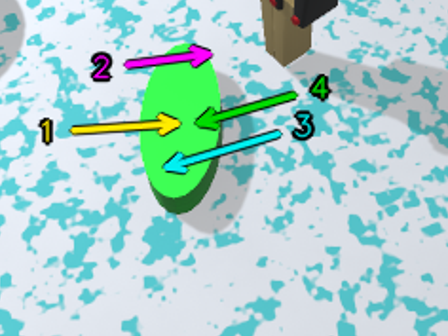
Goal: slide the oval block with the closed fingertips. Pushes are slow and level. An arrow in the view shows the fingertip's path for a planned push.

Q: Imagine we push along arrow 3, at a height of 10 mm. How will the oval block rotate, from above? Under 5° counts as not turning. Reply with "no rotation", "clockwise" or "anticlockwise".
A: clockwise
